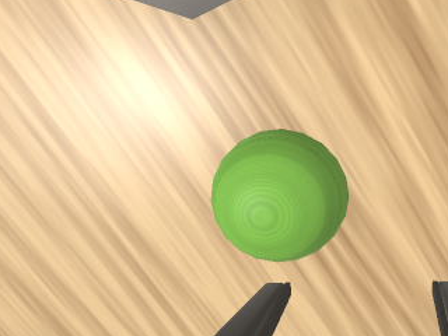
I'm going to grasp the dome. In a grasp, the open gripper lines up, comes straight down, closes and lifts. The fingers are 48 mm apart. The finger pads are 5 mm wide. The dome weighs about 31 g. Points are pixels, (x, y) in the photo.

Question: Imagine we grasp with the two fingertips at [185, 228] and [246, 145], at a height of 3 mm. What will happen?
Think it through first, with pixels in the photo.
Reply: Way in: a finger hits the dome at [239, 153].
Answer: A finger hits the dome on the way in.
